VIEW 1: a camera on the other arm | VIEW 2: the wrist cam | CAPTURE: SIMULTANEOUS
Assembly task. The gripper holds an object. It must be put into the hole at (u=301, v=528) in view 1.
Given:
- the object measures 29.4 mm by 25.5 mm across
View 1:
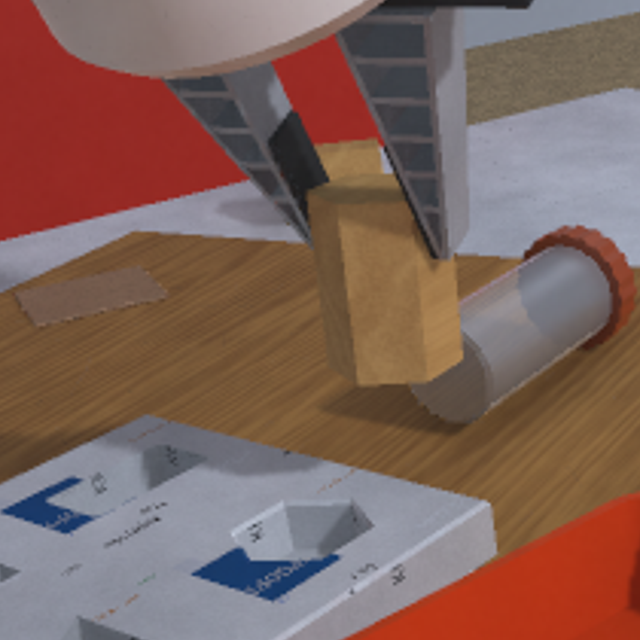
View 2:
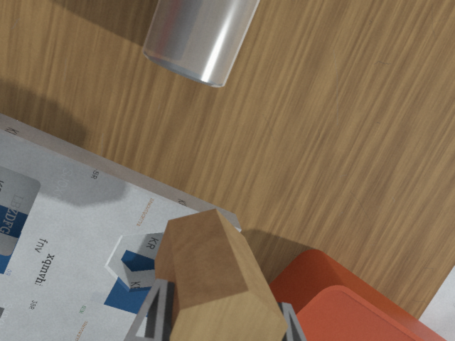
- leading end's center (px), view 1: (396, 363)
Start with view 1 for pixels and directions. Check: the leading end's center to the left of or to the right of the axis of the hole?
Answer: right
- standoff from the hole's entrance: 27.8 mm
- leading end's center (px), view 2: (200, 248)
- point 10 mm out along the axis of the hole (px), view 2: (144, 279)
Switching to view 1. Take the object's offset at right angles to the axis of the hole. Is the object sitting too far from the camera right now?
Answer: Yes
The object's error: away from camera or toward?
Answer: Away from the camera.
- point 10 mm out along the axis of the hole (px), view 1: (293, 487)
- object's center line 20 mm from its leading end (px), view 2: (210, 289)
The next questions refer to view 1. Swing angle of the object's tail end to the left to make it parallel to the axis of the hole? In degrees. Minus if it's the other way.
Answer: +2.9
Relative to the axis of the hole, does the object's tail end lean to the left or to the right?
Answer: right
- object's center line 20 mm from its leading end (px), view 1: (386, 274)
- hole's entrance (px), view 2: (145, 262)
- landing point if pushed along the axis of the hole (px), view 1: (414, 477)
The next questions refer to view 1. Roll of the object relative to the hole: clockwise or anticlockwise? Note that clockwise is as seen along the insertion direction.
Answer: anticlockwise
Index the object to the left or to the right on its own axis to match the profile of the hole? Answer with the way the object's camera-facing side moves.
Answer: left
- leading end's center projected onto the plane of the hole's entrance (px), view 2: (192, 207)
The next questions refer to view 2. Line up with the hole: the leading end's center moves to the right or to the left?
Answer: left
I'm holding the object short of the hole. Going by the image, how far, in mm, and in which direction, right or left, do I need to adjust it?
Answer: 19.5 mm, left
